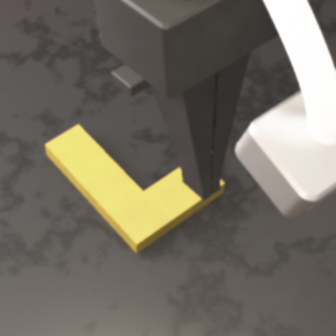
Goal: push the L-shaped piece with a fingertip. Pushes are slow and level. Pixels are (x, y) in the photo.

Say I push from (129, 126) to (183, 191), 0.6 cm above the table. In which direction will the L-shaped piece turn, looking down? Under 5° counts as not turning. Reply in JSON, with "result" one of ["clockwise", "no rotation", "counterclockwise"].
{"result": "clockwise"}
